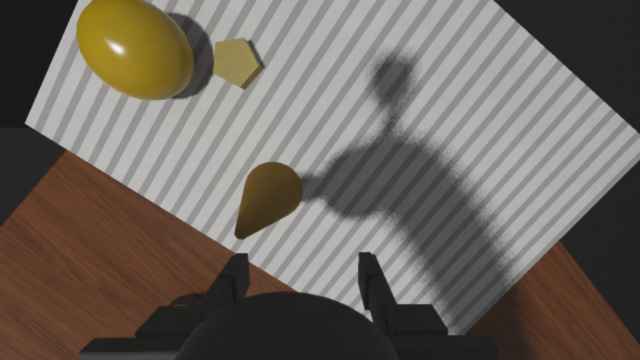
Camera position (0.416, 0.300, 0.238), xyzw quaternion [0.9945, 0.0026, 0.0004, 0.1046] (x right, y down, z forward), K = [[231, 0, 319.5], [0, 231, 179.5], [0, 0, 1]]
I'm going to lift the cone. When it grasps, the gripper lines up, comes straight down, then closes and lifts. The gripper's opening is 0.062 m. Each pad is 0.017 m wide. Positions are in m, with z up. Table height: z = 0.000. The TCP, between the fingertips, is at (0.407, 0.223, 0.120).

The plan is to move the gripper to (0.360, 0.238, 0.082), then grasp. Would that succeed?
Yes
